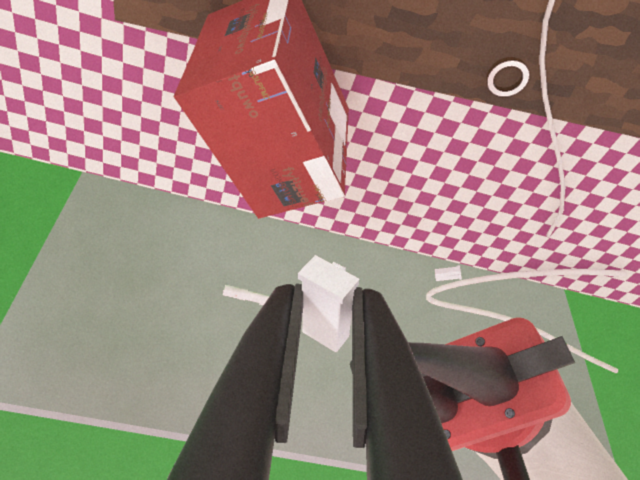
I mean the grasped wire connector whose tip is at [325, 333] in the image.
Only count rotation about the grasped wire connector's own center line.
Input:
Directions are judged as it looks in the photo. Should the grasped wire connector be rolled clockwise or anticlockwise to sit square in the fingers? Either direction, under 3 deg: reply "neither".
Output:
Anticlockwise
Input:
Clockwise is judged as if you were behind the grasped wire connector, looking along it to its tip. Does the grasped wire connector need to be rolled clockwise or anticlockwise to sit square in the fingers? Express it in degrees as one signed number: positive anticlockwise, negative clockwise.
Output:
32
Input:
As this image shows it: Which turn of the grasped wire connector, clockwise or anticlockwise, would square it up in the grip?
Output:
Anticlockwise
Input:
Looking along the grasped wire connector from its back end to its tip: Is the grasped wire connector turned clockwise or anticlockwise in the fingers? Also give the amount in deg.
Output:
Clockwise, 32 deg
